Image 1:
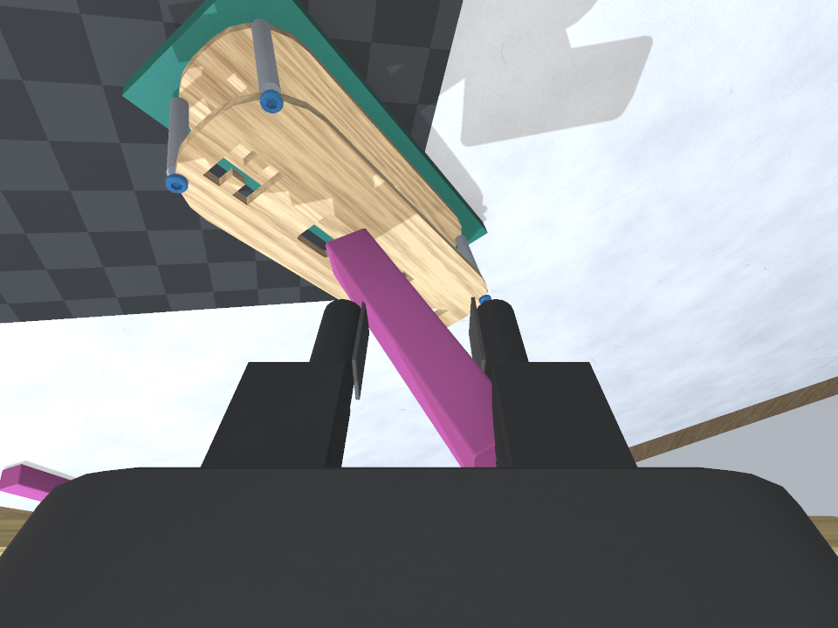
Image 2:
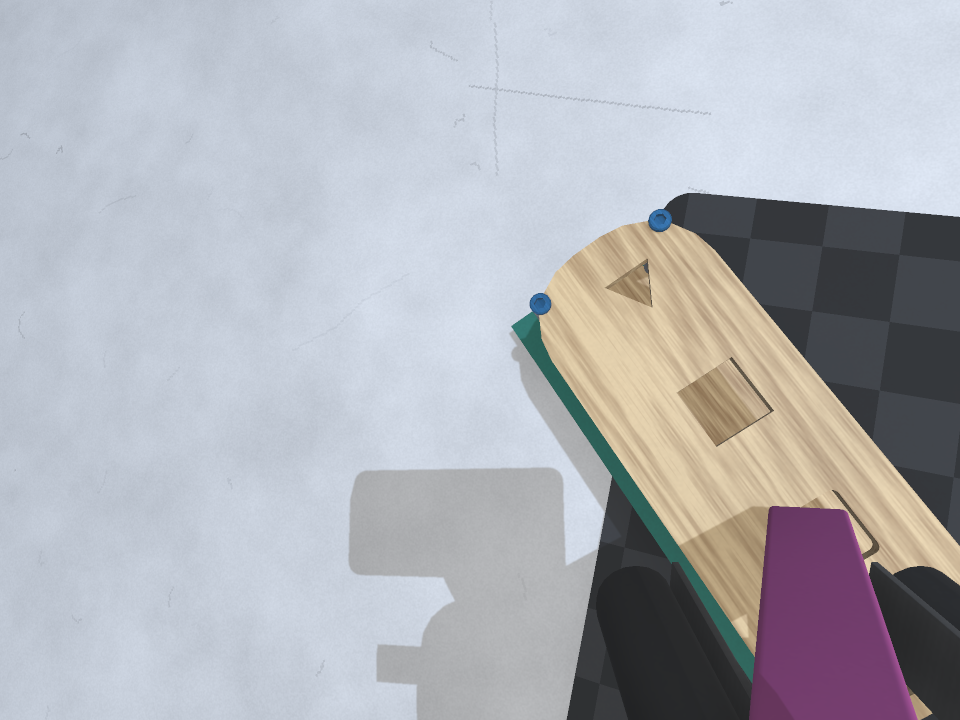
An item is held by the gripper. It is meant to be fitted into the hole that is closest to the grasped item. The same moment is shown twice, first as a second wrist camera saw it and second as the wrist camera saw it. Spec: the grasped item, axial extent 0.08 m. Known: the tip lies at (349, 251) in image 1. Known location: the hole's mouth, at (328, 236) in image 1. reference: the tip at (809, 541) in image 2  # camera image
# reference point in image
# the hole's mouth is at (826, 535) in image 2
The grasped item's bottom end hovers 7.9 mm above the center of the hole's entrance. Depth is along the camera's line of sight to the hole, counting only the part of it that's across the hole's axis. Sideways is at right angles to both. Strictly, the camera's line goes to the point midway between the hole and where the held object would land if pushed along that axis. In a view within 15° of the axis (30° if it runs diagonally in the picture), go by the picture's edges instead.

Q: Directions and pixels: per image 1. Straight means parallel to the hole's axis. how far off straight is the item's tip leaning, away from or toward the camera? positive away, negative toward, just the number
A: +10°
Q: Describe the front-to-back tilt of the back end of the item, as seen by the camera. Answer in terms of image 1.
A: Leaning toward the camera
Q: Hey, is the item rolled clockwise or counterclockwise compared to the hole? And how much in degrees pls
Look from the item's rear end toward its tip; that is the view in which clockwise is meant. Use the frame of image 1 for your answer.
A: Clockwise, 32°
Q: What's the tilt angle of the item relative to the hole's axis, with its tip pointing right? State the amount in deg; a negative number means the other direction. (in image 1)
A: -15
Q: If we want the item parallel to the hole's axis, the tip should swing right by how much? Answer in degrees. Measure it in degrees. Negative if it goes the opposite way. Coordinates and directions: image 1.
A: 15
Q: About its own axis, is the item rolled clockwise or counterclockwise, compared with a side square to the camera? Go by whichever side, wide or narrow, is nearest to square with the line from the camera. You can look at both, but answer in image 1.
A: Clockwise
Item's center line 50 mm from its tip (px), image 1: (428, 359)
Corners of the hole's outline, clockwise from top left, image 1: (295, 237), (330, 212), (359, 235), (326, 258)
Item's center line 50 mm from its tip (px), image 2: (825, 685)
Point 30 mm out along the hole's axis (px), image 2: (894, 567)
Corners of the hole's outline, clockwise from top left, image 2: (773, 523), (834, 487), (882, 549), (819, 585)
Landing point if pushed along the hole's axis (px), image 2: (797, 534)
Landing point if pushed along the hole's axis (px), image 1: (345, 233)
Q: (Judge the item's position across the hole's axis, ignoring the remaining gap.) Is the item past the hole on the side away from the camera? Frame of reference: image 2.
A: No
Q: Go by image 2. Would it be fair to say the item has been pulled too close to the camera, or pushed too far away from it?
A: pulled
